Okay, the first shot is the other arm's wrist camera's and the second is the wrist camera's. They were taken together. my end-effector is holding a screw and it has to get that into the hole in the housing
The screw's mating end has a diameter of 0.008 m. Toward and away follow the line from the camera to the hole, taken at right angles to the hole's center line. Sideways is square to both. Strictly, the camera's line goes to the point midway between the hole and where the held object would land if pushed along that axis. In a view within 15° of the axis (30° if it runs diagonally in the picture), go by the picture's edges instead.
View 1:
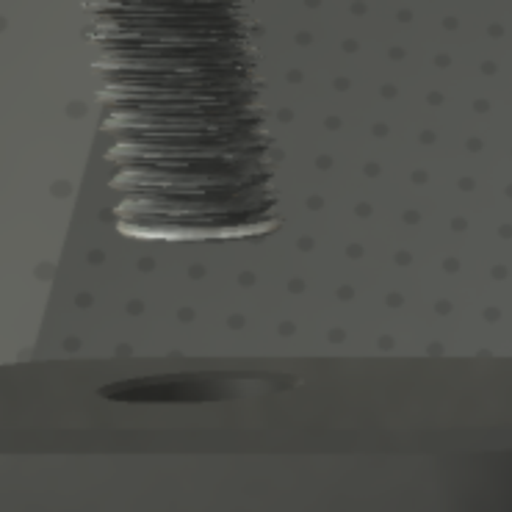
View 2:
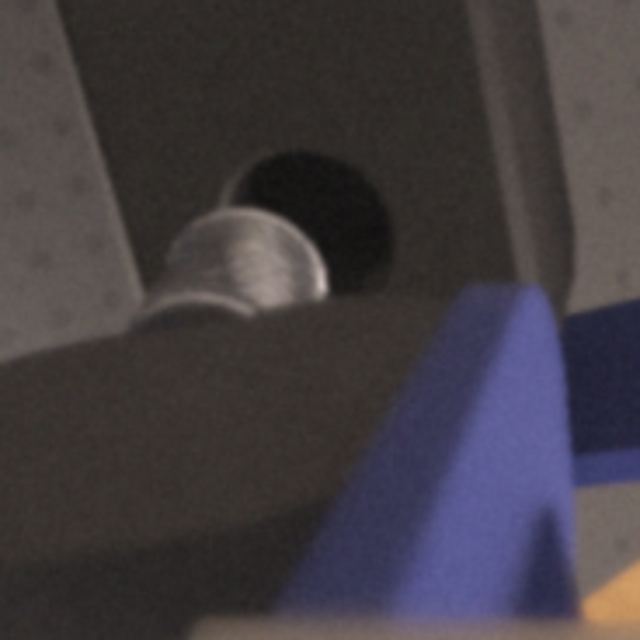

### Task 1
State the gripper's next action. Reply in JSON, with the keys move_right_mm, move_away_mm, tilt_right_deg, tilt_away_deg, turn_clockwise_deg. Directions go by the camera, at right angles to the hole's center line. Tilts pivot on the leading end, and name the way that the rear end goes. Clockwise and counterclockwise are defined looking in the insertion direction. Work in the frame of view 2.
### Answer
{"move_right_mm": 1.3, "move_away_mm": -0.2, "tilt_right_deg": -3, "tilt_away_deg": 5, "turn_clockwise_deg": 0}
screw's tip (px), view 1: (203, 230)
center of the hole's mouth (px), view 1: (201, 385)
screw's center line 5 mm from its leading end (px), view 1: (187, 123)
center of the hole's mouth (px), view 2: (308, 231)
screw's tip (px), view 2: (249, 278)
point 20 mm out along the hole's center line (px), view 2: (207, 402)
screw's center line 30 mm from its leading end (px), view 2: (111, 585)
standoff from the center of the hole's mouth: 7.5 mm
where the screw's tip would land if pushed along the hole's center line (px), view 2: (284, 221)
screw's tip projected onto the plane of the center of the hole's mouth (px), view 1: (223, 382)
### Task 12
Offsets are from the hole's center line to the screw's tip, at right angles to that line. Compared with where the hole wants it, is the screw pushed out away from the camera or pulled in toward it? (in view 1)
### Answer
Pushed out
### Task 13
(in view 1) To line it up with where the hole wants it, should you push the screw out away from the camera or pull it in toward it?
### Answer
Pull in
